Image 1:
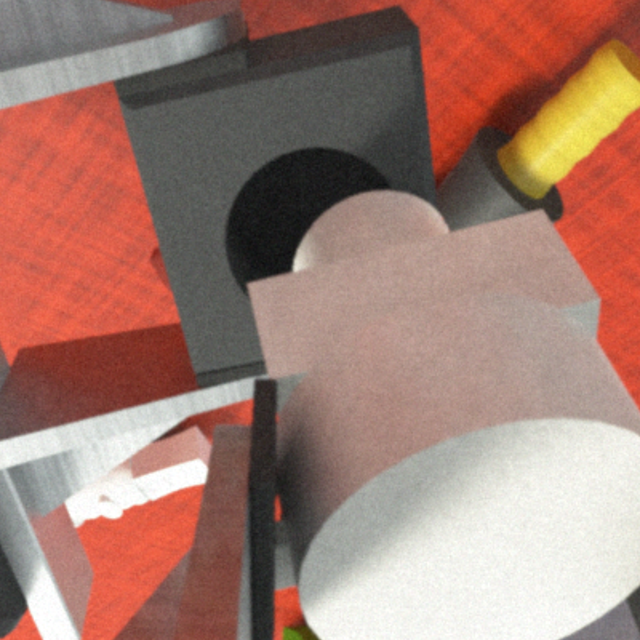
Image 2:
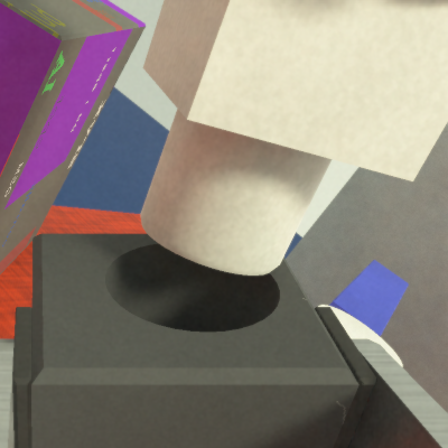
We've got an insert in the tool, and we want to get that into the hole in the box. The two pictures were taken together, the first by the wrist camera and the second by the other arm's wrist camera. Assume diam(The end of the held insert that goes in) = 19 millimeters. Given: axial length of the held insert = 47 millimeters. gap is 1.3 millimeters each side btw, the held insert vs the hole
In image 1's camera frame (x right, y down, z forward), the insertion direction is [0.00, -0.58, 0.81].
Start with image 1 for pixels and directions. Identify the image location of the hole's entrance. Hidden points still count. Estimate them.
(315, 241)
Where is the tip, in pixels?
(370, 261)
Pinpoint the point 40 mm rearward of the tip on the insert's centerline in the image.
(467, 507)
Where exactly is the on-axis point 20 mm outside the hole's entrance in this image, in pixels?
(324, 308)
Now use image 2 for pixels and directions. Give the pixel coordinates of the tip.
(207, 242)
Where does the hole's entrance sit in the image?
(191, 282)
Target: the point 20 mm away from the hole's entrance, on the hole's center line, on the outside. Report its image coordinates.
(219, 118)
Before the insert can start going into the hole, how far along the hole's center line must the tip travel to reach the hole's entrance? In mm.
2 mm
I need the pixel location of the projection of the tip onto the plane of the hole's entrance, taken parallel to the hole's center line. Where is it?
(204, 259)
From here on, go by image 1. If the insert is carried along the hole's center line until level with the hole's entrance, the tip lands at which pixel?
(368, 253)
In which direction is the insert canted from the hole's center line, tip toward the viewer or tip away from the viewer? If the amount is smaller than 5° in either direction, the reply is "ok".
toward
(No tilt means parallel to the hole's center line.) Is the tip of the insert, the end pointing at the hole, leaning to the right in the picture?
No
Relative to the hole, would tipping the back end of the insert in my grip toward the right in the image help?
No
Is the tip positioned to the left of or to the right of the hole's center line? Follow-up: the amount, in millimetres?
right, 6 mm
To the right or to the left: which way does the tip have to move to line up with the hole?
left
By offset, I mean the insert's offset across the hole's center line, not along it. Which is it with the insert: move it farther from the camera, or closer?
Move it closer to the camera, 3 mm.
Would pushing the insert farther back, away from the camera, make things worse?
Yes
